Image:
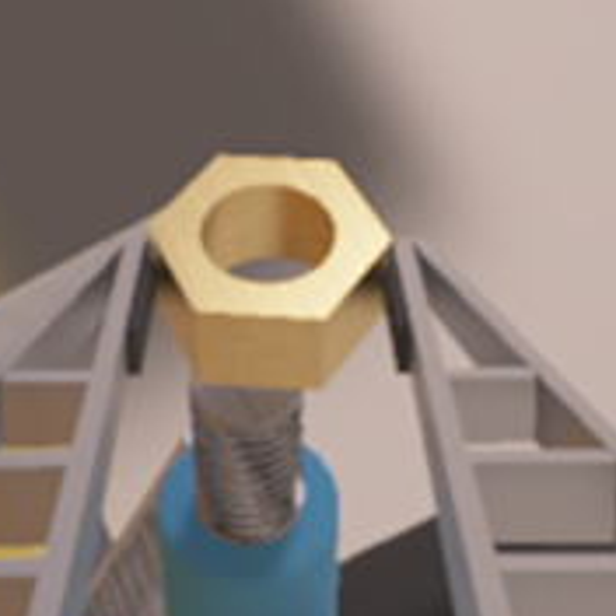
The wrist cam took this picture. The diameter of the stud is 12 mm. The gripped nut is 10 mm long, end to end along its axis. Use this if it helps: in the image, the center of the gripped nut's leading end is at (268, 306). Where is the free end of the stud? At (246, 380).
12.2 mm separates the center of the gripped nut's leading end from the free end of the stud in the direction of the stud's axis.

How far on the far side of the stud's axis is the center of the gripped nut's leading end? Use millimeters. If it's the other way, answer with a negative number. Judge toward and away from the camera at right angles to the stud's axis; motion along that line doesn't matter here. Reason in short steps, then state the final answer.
Leading end at (268, 306), stud at (246, 380)
Gap along the axis ≈ 12.2 mm
Pushed straight on, it lands at (269, 389)
Its miss has a component of 8.8 px to the near side
Scale that way ≈ 8.09 px/mm
Offset = 8.8 / 8.09 = 1.1 mm
=> -1.1
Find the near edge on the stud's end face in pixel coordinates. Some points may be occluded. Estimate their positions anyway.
(246, 428)
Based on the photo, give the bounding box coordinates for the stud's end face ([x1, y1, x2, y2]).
[189, 336, 303, 428]
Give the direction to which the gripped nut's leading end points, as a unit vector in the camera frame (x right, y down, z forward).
[0.00, 0.80, 0.59]
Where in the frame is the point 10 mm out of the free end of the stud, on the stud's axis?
(245, 314)
